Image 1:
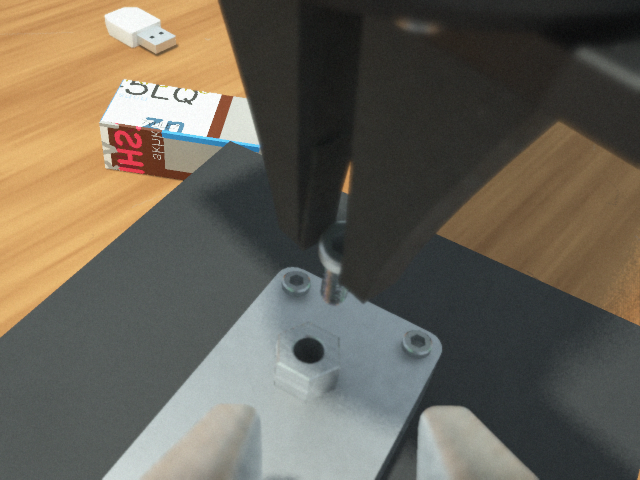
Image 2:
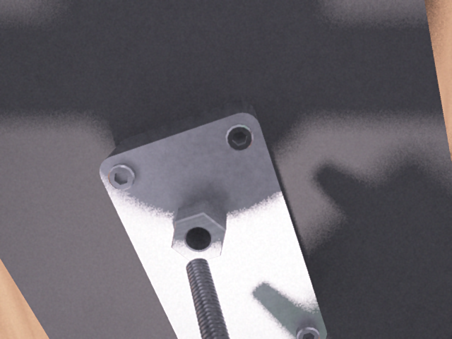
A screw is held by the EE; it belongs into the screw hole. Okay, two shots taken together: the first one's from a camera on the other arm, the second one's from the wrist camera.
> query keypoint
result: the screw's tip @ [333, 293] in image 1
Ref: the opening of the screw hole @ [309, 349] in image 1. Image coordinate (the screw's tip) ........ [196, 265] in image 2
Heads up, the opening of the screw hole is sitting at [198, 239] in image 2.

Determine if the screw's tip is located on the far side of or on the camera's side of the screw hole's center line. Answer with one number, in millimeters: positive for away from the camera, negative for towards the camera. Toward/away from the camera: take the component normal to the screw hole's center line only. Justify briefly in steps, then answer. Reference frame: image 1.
Image 1: tip at [333, 293], screw hole at [309, 349]
Image 2: tip at [196, 265], screw hole at [198, 239]
Let g be the gap along the axis, d the offset away from image 1's camera, and s the offset to the right in image 1
s ≈ 2.6 mm
In image 1 it looks 10.9 mm out along the axis: 0.59 g + 0.81 d - 0.01 s = 10.9
In image 2 it looks 5.1 mm out along the axis: 0.49 g - 0.59 d - 0.64 s = 5.1
Solving: g = 16.0 mm, d = 1.8 mm
Answer: 1.8

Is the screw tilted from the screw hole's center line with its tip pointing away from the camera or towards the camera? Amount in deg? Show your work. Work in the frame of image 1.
Tip at [333, 293]
20 mm back along its center line: [342, 255]
If it were straight, that would be at [349, 214]
The difference has a component of 33.8 px towards the camera
At about 4.29 px/mm, that's 33.8 / 4.29 = 7.9 mm
Its tail end leans asin(7.9 / 20) = 23° that way, so its tip points away from the camera
Answer: away, 23°
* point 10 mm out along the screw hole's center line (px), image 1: [314, 318]
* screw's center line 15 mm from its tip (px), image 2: [213, 331]
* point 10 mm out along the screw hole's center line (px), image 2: [195, 262]
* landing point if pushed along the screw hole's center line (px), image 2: [201, 228]
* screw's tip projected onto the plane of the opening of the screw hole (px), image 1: [323, 344]
